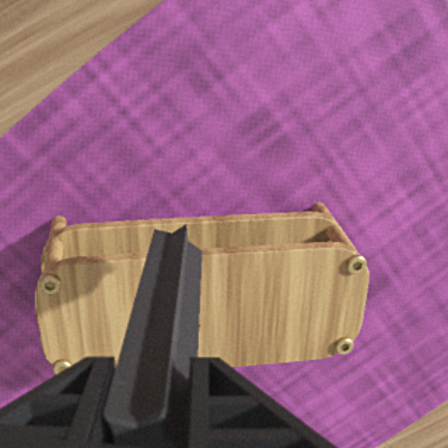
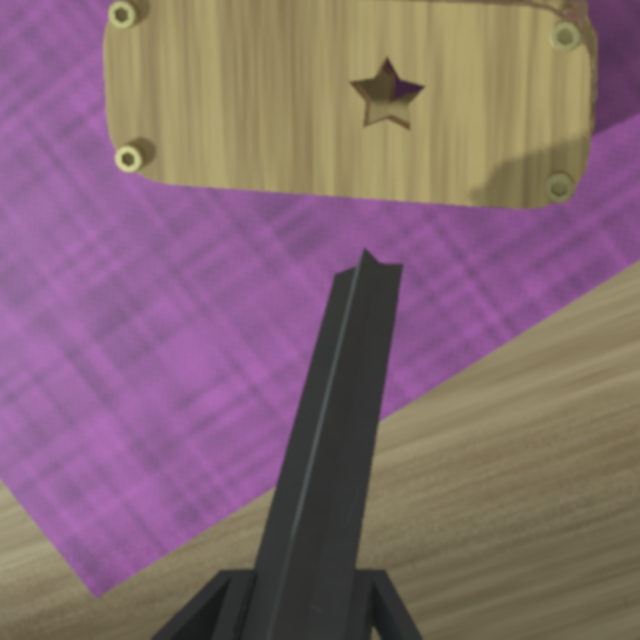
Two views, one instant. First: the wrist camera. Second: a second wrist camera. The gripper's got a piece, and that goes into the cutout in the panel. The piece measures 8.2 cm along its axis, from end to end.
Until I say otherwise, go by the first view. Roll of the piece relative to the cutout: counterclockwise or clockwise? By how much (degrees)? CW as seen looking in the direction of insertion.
counterclockwise, 10 deg
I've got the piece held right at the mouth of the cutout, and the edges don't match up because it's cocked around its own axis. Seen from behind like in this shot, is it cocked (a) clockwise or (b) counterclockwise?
b
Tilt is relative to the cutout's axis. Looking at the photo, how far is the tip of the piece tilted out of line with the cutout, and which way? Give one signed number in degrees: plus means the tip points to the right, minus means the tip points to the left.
7°
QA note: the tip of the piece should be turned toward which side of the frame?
Left
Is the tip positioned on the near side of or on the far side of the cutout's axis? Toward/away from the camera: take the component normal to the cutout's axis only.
near side
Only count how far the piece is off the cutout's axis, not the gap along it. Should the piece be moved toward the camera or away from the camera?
away from the camera
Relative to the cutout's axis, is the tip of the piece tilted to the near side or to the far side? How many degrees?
far side, 10 deg
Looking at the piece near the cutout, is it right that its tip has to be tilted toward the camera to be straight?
Yes
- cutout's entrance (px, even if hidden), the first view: (174, 321)
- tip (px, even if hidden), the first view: (174, 246)
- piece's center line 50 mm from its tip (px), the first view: (159, 337)
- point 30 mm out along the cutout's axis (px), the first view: (186, 387)
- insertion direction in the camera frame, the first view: [-0.16, -0.51, 0.84]
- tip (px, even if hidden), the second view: (372, 276)
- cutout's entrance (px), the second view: (386, 96)
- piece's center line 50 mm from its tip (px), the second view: (329, 478)
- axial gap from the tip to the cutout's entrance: 13.3 mm
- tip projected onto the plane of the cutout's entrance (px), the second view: (389, 249)
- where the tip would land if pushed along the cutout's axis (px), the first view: (170, 223)
